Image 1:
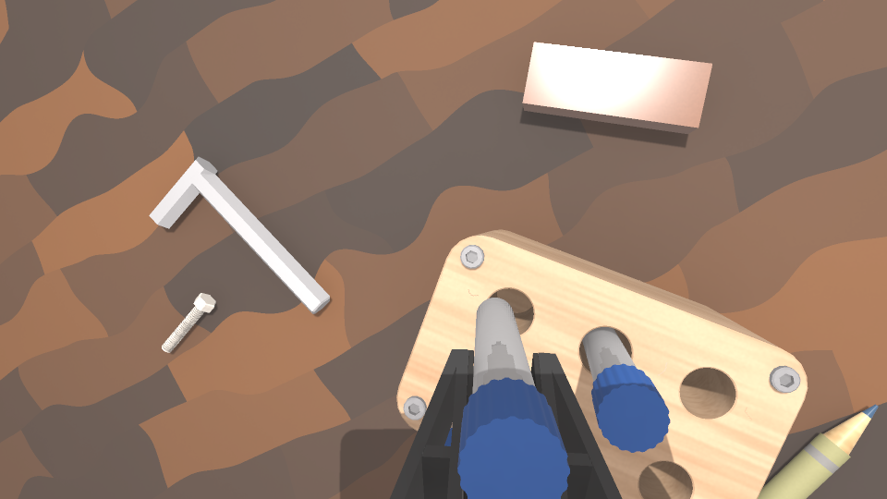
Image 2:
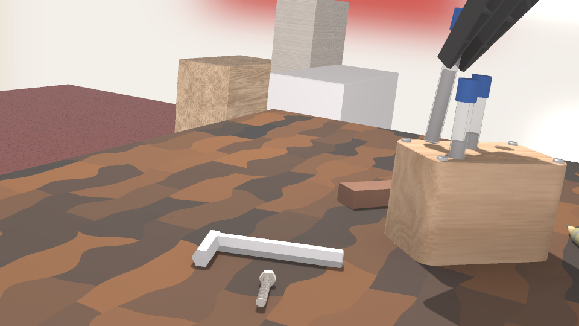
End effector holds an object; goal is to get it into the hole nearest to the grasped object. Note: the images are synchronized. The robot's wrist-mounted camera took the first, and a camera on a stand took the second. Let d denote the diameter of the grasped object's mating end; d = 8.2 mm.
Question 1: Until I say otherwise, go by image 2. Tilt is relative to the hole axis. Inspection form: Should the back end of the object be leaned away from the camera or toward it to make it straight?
The back end should be leaned 5° toward the camera.
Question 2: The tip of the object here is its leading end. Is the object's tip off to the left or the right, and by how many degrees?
The left, 5°
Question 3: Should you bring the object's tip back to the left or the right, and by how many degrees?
The right, 5°
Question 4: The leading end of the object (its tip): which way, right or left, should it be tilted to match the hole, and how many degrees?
Right, 5°
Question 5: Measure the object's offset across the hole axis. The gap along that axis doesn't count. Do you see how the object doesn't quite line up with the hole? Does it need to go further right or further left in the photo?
It needs to go further right.
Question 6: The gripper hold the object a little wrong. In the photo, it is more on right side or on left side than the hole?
Left side
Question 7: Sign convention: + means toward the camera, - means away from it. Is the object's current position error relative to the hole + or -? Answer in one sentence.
The error is +.
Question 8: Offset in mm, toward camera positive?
2.4 mm
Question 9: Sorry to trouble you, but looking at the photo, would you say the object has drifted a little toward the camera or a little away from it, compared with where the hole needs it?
toward
